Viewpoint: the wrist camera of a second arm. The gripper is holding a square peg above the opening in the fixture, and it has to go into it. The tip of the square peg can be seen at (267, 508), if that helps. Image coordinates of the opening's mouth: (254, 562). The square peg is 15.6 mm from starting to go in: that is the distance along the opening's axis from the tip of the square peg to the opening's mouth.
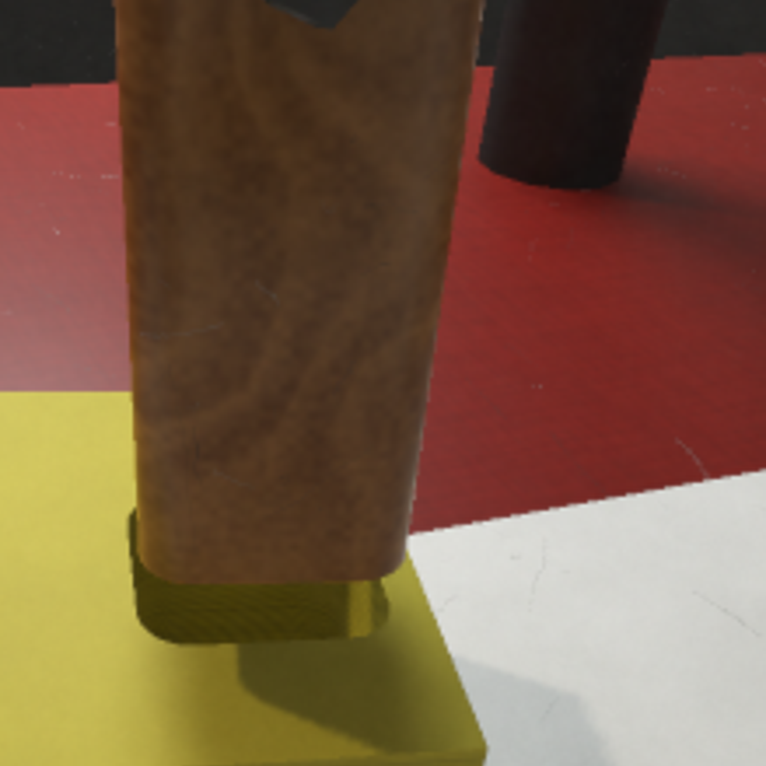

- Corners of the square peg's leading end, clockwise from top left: (145, 445), (369, 444), (405, 581), (145, 585)
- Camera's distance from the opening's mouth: 20.0 cm
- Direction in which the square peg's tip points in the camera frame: [-0.05, 0.75, 0.66]
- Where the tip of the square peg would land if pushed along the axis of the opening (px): (260, 587)
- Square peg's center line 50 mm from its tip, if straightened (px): (292, 188)

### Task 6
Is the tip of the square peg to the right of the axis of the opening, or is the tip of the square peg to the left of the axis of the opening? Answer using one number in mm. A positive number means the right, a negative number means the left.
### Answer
1.4

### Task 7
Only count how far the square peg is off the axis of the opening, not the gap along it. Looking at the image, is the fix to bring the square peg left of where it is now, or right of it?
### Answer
The fix is to bring it left.

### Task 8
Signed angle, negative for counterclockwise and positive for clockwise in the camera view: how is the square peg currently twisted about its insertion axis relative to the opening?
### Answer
4.3°

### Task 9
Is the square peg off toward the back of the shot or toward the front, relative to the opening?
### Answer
Toward the front

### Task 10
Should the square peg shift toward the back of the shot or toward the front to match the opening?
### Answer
Toward the back

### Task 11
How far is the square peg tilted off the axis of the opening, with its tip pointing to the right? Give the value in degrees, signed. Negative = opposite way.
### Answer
1.7

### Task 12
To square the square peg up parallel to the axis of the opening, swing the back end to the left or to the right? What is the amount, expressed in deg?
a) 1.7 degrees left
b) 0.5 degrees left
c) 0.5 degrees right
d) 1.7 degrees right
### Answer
d

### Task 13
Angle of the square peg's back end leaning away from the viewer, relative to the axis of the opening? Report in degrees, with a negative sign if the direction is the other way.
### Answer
-0.7

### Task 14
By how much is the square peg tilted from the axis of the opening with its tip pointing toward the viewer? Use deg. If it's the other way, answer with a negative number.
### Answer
-0.7
